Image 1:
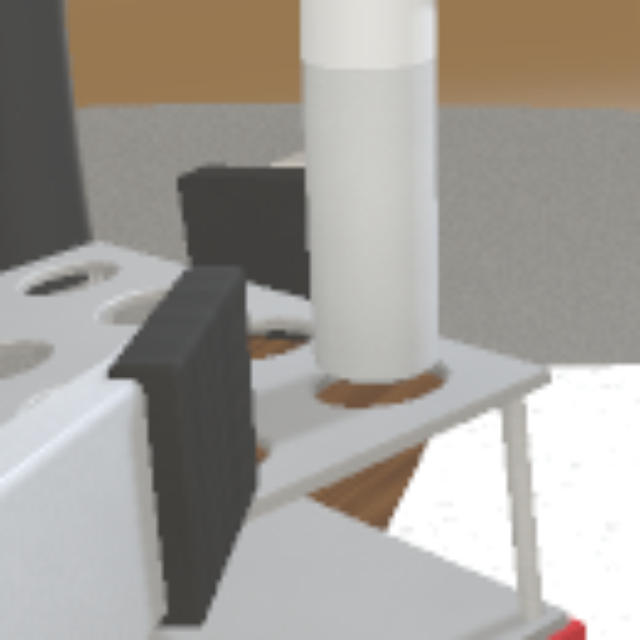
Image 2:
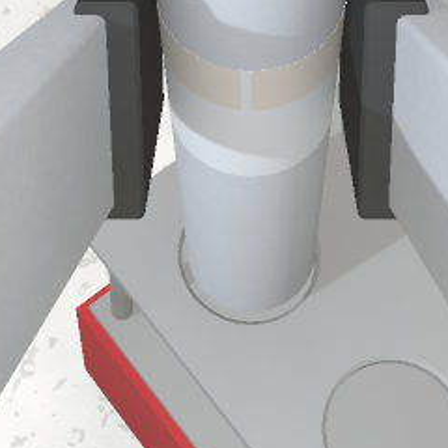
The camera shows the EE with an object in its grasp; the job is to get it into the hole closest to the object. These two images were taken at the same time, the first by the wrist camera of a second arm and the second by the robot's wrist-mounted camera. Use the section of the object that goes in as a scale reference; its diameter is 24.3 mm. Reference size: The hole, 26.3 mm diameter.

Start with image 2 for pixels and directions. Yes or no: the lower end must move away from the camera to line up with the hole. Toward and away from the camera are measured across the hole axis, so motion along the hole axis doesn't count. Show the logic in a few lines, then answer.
Image 2: lower end at x=251, y=252, hole at x=249, y=253
Image 1: lower end at x=376, y=360, hole at x=378, y=379
Let g be the gap along the axis, d the offset away from image 2's camera, and s the offset to the right in image 2
s ≈ 0.3 mm
In image 2 it looks 0.2 mm out along the axis: 0.32 g + 0.95 d = 0.2
In image 1 it looks 3.7 mm out along the axis: 0.93 g - 0.34 d + 0.1 s = 3.7
Solving: g = 3.6 mm, d = -1.0 mm
Final answer: Yes

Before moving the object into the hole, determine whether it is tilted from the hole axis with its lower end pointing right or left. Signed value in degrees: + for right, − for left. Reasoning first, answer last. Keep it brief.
Lower end at x=251, y=252
50 mm back along its center line: x=251, y=133
If it were straight, that would be at x=278, y=151
The difference has a component of 31.2 px left
At about 6.43 px/mm, that's 31.2 / 6.43 = 4.9 mm
Its tail end leans asin(4.9 / 50) = 6° that way, so its lower end points right
Final answer: +6

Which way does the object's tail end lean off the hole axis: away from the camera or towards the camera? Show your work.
If it were straight, the object would be seen about 19° from end-on
It's seen about 21° from end-on
Its tail end leans 21 - 19 = 2° away from the camera, so its lower end points towards the camera
Final answer: Away

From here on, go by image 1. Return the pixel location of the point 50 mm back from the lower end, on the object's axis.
x=369, y=110

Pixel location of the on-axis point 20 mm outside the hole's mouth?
x=366, y=282

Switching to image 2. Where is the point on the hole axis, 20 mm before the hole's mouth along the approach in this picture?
x=259, y=218

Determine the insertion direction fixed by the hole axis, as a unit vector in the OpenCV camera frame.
[-0.09, 0.47, 0.88]

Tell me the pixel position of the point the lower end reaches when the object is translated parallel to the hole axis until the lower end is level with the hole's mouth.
x=249, y=258

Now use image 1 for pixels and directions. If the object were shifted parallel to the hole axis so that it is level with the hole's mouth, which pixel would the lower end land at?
x=378, y=377

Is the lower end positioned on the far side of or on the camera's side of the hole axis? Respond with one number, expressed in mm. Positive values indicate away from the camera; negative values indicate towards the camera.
+1.0
